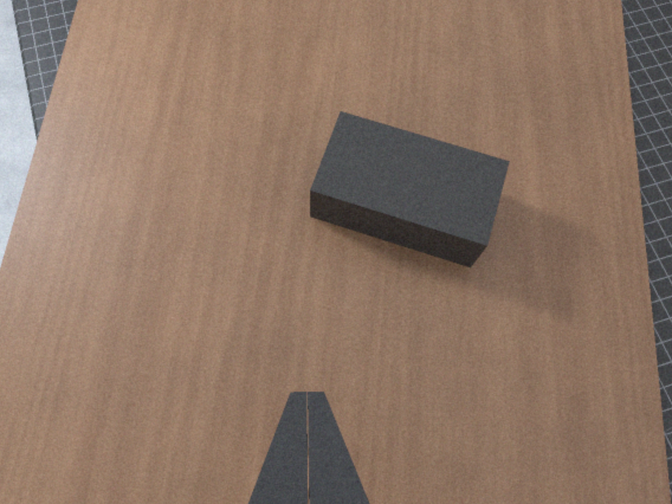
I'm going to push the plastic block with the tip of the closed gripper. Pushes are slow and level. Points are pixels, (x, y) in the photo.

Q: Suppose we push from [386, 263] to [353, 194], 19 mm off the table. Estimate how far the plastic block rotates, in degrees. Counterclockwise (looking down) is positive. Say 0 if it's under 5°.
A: -19
